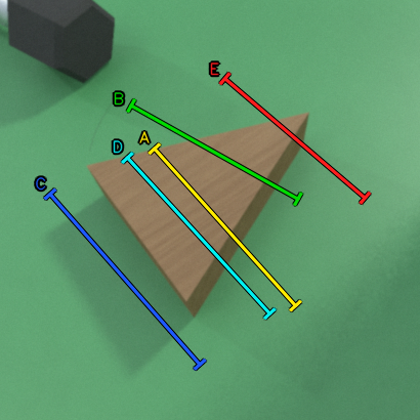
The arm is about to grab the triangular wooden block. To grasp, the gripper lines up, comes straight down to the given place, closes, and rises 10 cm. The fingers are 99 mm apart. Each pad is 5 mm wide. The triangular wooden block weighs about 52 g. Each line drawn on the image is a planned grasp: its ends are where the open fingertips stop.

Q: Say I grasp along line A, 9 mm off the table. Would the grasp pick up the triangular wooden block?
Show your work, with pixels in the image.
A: Open fingertips: (154, 148) and (295, 305)
Way in: clear.
The fingers overlap it by 16 mm from their tips.
Width at the pads: 49 mm
Once gripped, the pads press on it about 20° from head-on.
Weight: about 52 g
Center of mass: (201, 199), 1 mm horizontally from the middle of where it's gripped
The pads can hold that.
Answer: Yes.
